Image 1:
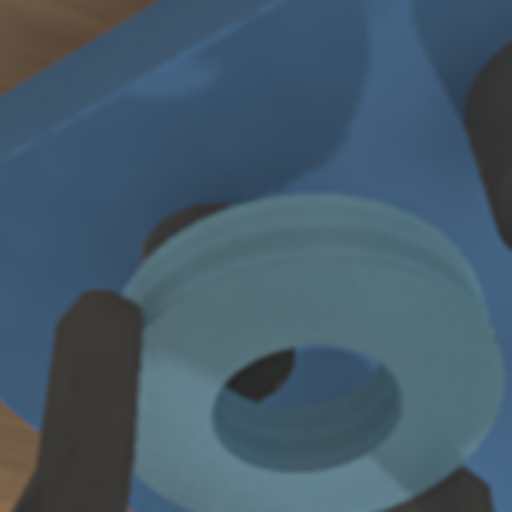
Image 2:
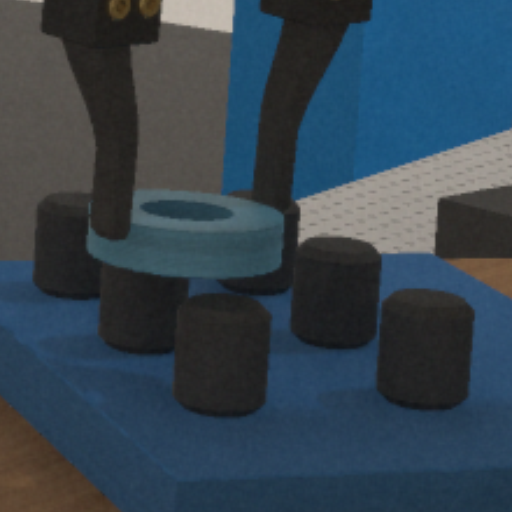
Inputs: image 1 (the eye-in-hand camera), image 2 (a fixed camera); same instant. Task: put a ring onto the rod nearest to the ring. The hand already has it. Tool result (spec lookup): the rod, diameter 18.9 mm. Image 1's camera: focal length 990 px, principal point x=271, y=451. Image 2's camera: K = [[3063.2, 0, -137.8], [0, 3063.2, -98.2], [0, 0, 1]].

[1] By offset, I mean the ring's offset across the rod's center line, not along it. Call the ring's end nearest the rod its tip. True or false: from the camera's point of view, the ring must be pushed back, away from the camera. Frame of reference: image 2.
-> False
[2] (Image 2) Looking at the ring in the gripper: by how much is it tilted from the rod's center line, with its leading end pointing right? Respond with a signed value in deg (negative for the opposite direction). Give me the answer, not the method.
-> 0
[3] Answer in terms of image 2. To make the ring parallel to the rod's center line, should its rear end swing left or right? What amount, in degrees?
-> 0°
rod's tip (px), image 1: x=217, y=371
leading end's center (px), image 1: x=298, y=346
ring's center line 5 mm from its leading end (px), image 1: x=302, y=381
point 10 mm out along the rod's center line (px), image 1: x=219, y=436
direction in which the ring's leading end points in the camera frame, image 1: [-0.08, -0.77, 0.63]
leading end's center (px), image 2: x=183, y=256
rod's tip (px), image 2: x=225, y=302
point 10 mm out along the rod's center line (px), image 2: x=228, y=254
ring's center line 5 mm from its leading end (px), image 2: x=185, y=232
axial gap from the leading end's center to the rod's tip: 6 mm
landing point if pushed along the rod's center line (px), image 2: x=181, y=286
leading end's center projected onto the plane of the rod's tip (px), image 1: x=293, y=305
